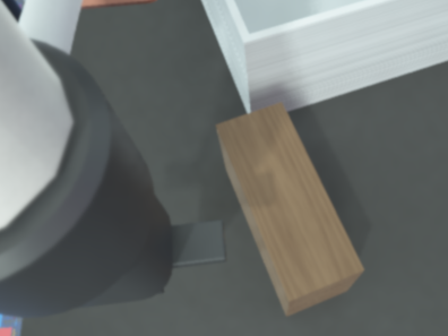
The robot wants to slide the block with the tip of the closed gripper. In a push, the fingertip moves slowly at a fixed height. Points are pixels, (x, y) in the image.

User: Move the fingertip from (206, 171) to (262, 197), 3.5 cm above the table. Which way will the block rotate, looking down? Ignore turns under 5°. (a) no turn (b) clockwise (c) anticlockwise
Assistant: b
